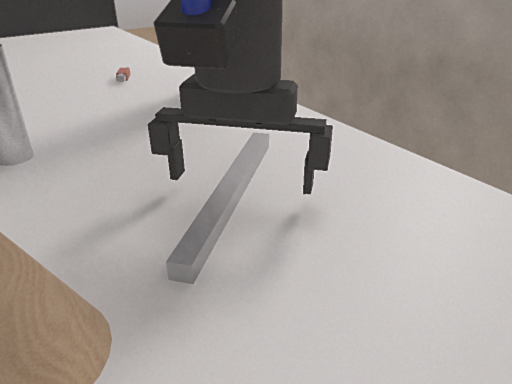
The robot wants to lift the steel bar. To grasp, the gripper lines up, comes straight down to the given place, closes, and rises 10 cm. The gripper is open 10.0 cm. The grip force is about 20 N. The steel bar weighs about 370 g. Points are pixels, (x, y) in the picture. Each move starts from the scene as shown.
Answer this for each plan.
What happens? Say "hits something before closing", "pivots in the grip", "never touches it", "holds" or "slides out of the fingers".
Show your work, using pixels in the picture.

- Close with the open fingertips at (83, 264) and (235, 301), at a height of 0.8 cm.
Way in: clear.
Between the pads: nothing. They close 0.4 cm to the side of it.
Answer: never touches it

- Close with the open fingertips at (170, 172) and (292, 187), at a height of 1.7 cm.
Way in: clear.
Between the pads: nothing. They close 0.2 cm short of it.
Answer: never touches it

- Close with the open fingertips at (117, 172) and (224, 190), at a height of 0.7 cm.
Way in: a finger hits the steel bar at (222, 187).
Answer: hits something before closing

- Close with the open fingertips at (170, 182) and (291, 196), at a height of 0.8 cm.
Way in: clear.
The fingers overlap it by 0.6 cm from their tips.
Width at the pads: 1.6 cm
Once gripped, the pads press on it head-on.
Weight: about 370 g
Center of mass: (230, 189), 0.1 cm horizontally from the middle of where it's gripped
The pads can hold that.
Answer: holds

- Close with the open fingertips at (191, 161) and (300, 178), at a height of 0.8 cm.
Way in: clear.
The fingers overlap it by 0.6 cm from their tips.
Width at the pads: 1.6 cm
Once gripped, the pads press on it head-on.
Weight: about 370 g
Center of mass: (230, 189), 3.6 cm horizontally from the middle of where it's gripped
The pads can hold that.
Answer: holds

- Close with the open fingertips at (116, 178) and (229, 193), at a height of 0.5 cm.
Way in: a finger hits the steel bar at (227, 188).
Answer: hits something before closing
